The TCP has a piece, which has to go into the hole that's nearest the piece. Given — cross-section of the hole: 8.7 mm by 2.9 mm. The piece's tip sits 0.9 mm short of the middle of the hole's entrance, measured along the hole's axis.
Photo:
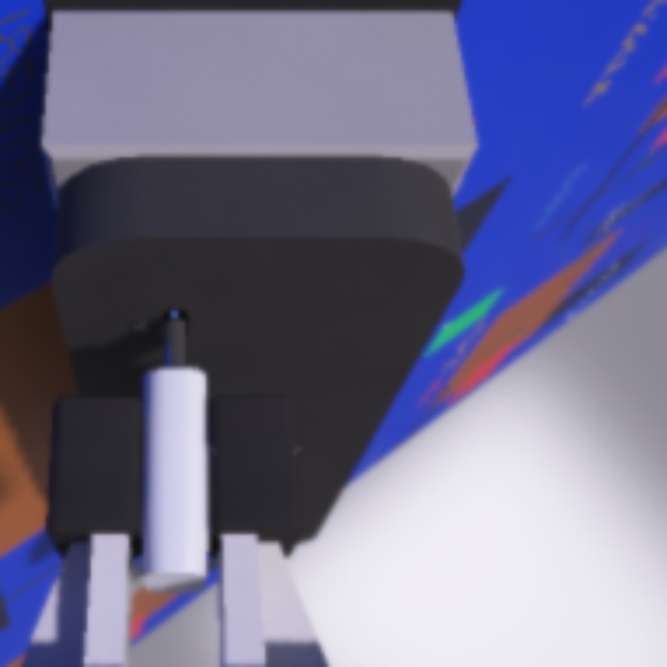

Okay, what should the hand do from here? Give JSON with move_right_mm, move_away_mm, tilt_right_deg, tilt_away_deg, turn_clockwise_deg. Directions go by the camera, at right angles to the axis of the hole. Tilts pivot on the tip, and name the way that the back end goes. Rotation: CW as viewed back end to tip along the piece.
{"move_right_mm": 0.0, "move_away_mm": 0.0, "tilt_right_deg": 0, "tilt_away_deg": 0, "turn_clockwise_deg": 0}

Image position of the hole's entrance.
(174, 324)

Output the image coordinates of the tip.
(174, 331)

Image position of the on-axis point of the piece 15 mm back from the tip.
(174, 453)

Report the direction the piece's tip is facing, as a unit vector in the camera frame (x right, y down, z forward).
[0.00, -0.86, 0.52]

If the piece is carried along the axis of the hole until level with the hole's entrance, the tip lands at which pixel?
(174, 324)
